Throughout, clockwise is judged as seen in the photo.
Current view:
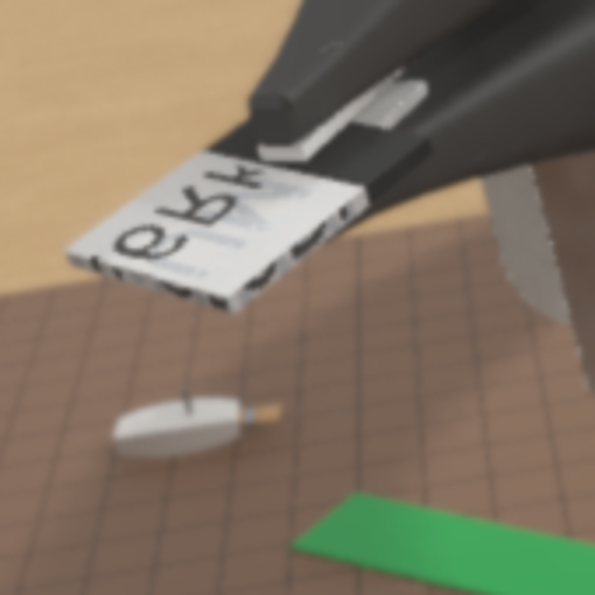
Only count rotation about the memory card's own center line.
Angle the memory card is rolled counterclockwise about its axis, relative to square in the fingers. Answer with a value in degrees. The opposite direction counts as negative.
-5
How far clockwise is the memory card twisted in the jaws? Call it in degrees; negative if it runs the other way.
5
